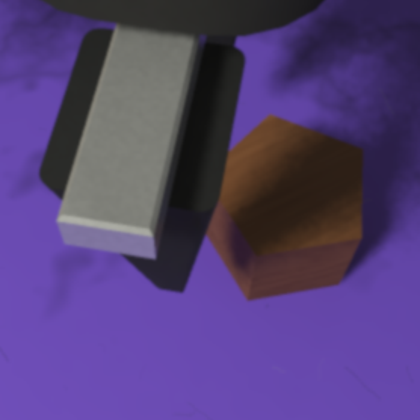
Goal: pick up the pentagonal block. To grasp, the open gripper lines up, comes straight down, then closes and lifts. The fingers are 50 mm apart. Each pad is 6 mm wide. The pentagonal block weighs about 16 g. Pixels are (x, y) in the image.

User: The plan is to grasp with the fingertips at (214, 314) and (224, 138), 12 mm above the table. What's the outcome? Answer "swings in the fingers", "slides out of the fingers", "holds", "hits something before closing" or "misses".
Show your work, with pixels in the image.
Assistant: Way in: clear.
The fingers overlap it by 15 mm from their tips.
They meet a corner or a slope.
That's too steep for friction to hold.
Answer: slides out of the fingers
